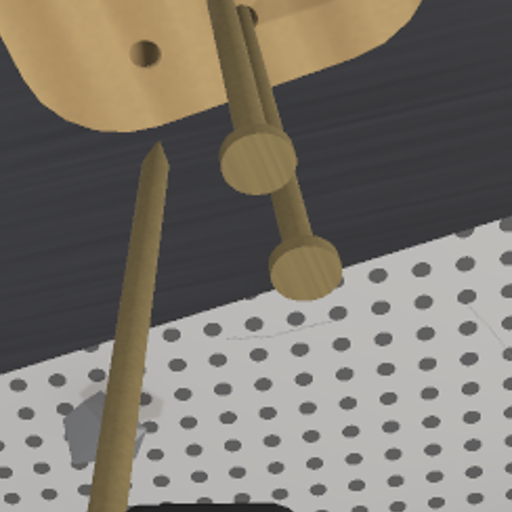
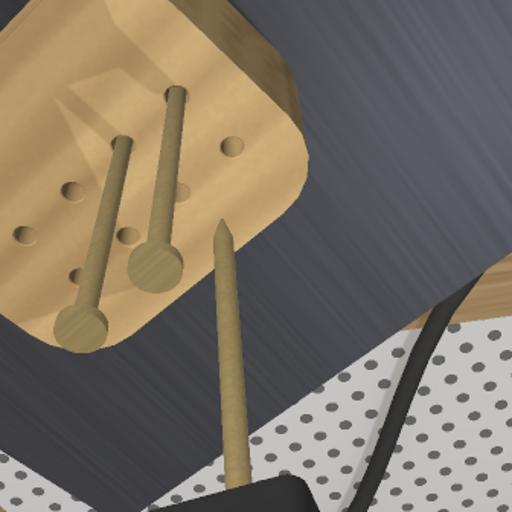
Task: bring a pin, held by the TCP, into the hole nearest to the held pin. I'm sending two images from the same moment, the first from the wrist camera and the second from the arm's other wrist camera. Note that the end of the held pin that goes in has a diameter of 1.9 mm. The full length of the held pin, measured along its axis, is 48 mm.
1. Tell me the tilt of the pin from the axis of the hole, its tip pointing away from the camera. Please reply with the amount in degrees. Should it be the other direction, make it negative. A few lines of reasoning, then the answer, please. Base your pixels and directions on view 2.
Tip at (221, 219)
20 mm back along its center line: (232, 386)
If it were straight, that would be at (220, 362)
The difference has a component of 25.9 px further from the camera
At about 9.75 px/mm, that's 25.9 / 9.75 = 2.7 mm
Its tail end leans asin(2.7 / 20) = 8° that way, so its tip points nearer to the camera
Answer: -8
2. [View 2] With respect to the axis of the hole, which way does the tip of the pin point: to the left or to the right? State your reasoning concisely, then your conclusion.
Tip at (221, 219)
20 mm back along its center line: (232, 386)
If it were straight, that would be at (220, 362)
The difference has a component of 12.4 px to the right
At about 12.96 px/mm, that's 12.4 / 12.96 = 1.0 mm
Its tail end leans asin(1.0 / 20) = 3° that way, so its tip points to the left
Answer: Left
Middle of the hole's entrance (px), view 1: (144, 55)
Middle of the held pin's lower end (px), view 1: (158, 143)
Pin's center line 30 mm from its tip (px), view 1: (111, 480)
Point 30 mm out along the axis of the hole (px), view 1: (169, 301)
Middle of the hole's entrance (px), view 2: (232, 147)
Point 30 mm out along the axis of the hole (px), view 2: (233, 323)
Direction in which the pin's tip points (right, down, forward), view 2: [-0.07, -0.60, 0.80]
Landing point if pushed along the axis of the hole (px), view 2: (222, 148)
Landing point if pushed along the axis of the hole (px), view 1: (147, 44)
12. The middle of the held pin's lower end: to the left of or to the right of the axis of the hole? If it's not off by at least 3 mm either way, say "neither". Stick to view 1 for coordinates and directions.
neither
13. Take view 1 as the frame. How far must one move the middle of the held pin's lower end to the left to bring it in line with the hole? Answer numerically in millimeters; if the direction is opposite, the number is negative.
0.4
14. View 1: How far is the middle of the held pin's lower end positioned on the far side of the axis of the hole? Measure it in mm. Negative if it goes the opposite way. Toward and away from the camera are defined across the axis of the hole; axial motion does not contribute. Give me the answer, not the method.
-1.0
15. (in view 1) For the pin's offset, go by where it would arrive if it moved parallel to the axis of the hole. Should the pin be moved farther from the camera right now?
Yes
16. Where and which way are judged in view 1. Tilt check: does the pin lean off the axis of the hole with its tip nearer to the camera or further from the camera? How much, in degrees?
Further, 1 degree
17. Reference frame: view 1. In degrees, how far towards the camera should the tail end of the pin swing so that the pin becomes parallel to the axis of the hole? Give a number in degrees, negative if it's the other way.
-1
